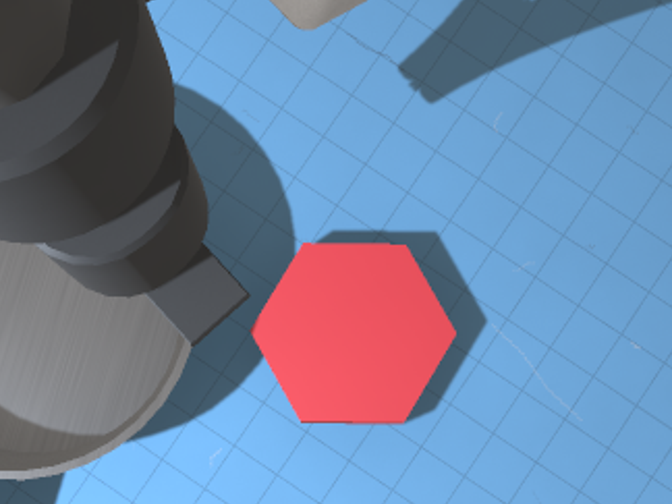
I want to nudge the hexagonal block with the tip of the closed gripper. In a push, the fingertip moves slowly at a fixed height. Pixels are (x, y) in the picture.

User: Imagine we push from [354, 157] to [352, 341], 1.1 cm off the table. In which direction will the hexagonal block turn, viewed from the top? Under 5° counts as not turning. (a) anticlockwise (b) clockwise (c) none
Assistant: c
